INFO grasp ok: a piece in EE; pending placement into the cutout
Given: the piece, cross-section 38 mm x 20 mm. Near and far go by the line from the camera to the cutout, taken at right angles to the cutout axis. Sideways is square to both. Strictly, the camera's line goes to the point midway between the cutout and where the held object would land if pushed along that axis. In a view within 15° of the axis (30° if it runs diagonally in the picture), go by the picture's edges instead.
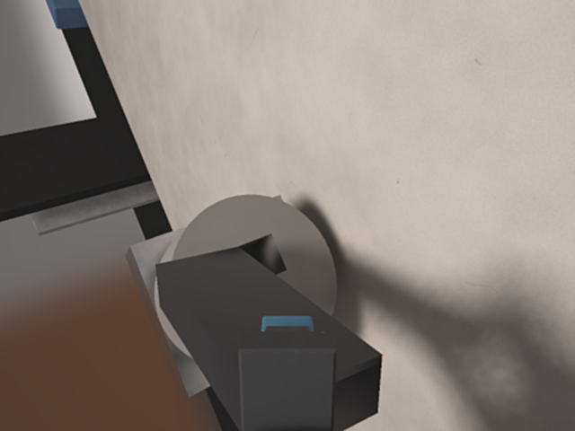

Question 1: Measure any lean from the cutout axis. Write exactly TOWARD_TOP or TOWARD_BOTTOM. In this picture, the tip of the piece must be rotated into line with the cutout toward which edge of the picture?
TOWARD_BOTTOM
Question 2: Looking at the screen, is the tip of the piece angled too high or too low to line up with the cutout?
Too high
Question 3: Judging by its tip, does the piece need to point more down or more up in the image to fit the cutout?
down
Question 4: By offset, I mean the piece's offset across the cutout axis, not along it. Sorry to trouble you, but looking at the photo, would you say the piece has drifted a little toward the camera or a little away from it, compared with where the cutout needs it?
toward
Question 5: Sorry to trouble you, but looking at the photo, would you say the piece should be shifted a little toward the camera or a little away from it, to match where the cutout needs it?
away
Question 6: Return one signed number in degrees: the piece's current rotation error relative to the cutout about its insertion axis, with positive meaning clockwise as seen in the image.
9
